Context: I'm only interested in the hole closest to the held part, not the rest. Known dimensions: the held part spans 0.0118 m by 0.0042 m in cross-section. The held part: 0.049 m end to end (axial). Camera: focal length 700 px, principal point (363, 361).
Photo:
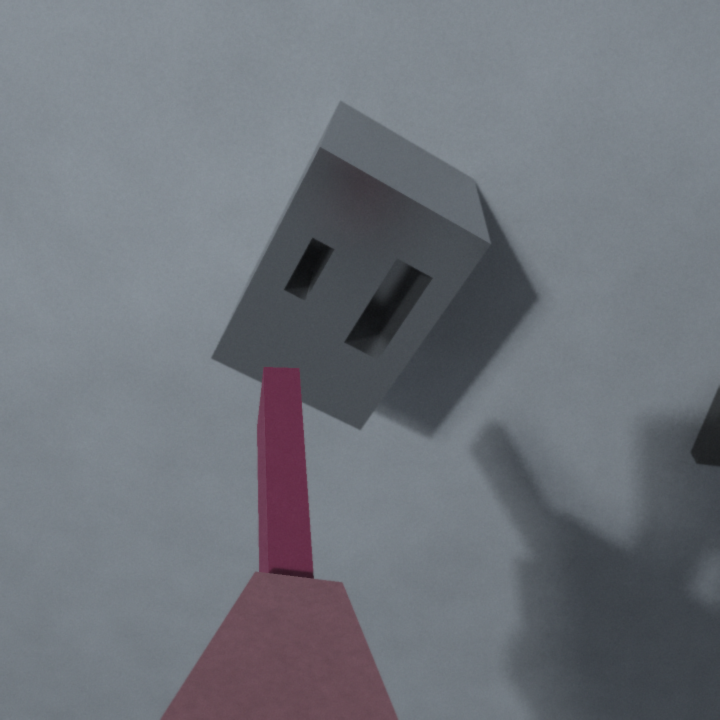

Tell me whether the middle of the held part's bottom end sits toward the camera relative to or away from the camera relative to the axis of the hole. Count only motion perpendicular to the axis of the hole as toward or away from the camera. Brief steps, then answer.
Leading end at (277, 398), hole at (308, 269)
Gap along the axis ≈ 47.8 mm
Pushed straight in, it lands at (320, 251)
Its miss has a component of 21.1 px toward the camera
Scale that way ≈ 4.99 px/mm
Offset = 21.1 / 4.99 = 4.2 mm
Final answer: toward
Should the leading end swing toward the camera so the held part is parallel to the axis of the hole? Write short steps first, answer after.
If it were straight, the held part would be seen about 36° from end-on
It's seen about 51° from end-on
Its back end leans 51 - 36 = 15° away from the camera, so its leading end points toward the camera
Final answer: no
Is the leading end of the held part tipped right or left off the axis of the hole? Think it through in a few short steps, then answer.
Leading end at (277, 398)
20 mm back along its center line: (283, 546)
If it were straight, that would be at (244, 511)
The difference has a component of 48.6 px right
At about 9.75 px/mm, that's 48.6 / 9.75 = 5.0 mm
Its back end leans asin(5.0 / 20) = 14° that way, so its leading end points left
Final answer: left
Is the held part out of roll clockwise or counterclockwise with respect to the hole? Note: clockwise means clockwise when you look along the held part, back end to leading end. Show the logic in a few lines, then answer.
Across its leading end, its midline runs from (260, 398) to (294, 399)
Matched to the hole, that would run from (261, 394) to (292, 402)
So it's rolled about 19° counterclockwise
Final answer: counterclockwise
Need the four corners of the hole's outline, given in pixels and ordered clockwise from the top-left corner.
(312, 237), (334, 249), (305, 300), (283, 289)
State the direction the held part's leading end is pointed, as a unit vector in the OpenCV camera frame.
[-0.11, -0.75, 0.65]
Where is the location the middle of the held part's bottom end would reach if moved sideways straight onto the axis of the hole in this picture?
(261, 422)
